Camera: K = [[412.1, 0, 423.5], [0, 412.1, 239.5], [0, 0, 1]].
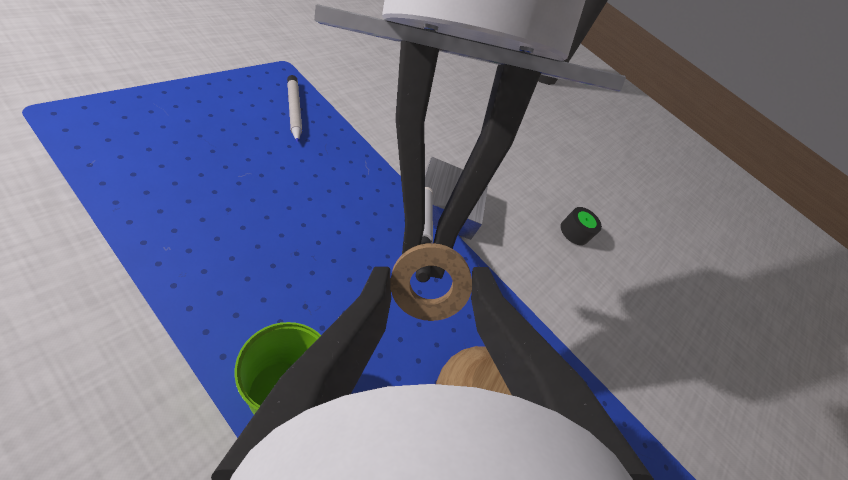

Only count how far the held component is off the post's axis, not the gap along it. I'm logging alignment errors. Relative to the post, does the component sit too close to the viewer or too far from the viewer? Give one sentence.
It sits too close to the viewer.
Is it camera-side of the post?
Yes.
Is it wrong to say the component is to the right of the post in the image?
No
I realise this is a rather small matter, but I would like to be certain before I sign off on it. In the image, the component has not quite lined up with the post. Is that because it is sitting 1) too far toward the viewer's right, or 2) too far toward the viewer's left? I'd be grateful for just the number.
1
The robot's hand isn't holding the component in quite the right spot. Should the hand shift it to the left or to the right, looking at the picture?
It should shift it to the left.
